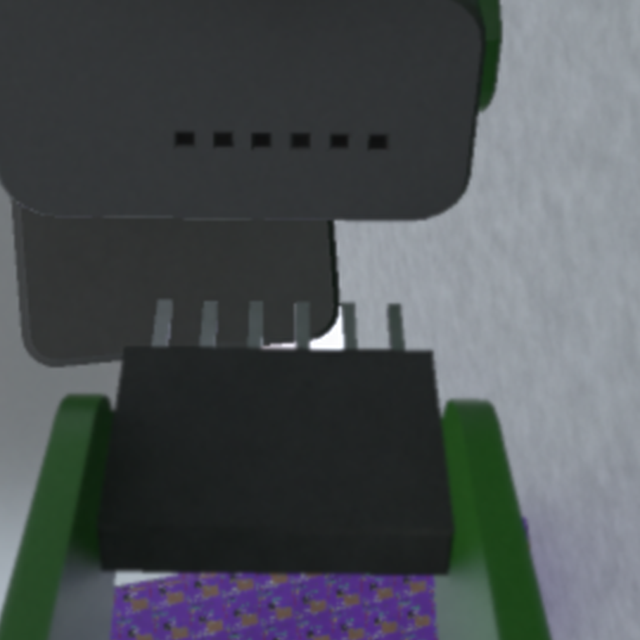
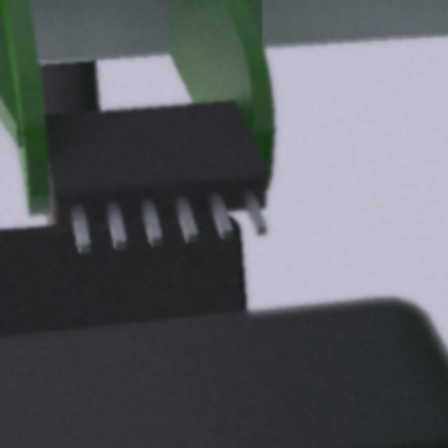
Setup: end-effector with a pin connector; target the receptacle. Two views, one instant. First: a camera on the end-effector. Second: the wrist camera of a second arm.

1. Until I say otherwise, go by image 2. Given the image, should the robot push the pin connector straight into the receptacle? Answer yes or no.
Yes. It's lined up and straight, so slide it straight in.
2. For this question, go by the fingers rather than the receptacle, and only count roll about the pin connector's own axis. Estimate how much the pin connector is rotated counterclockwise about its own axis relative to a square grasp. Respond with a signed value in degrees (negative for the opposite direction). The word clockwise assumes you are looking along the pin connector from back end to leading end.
0.0
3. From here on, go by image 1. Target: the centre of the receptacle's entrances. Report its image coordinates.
(282, 141)
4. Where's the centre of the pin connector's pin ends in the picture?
(279, 306)
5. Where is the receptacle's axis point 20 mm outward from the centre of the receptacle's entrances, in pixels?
(279, 286)
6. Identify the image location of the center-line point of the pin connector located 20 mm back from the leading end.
(276, 515)
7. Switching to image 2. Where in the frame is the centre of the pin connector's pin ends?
(174, 239)
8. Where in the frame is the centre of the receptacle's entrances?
(221, 397)
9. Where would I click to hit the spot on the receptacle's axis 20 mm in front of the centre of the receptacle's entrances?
(178, 253)
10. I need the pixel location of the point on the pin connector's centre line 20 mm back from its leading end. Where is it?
(143, 136)
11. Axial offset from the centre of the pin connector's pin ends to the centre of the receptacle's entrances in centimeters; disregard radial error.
2.2 cm
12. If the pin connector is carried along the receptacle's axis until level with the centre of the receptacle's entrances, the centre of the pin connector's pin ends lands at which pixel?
(221, 397)
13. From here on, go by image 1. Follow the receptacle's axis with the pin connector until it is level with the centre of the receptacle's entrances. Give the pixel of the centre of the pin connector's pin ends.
(282, 141)
